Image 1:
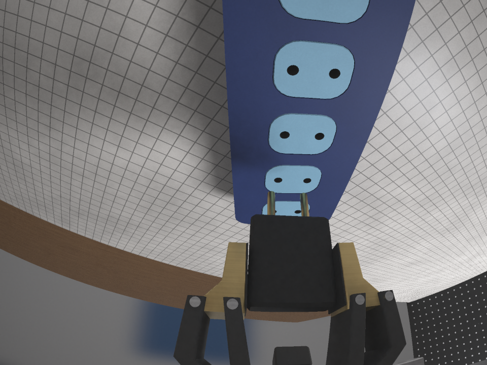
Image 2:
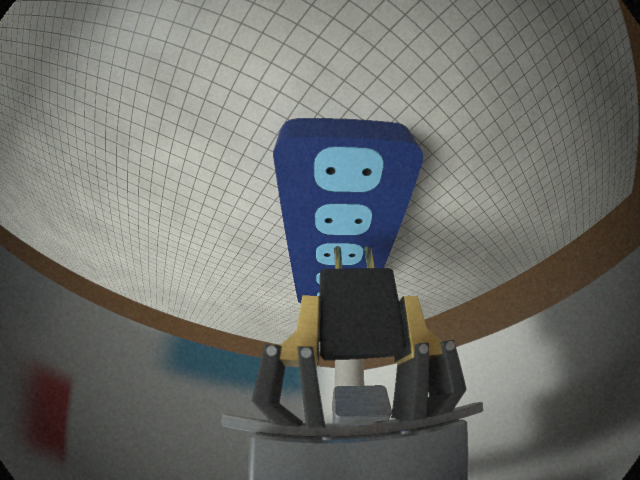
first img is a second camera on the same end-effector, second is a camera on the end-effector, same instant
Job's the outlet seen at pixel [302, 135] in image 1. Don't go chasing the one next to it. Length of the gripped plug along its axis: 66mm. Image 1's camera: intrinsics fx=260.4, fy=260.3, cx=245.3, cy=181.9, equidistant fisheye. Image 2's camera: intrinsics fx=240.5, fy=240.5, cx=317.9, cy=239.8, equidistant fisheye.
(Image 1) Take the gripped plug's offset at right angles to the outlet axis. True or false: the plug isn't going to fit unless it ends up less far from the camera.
True

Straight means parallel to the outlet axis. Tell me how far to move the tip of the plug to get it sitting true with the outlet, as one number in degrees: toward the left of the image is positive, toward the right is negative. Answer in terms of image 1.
2°

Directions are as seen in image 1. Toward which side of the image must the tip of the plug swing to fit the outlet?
Left

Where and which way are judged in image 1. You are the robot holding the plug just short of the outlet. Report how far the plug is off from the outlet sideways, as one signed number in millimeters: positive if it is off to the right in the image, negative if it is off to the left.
-12.4 mm

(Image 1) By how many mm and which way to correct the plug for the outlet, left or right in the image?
12.4 mm right

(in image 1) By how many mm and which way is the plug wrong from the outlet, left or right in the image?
12.4 mm left
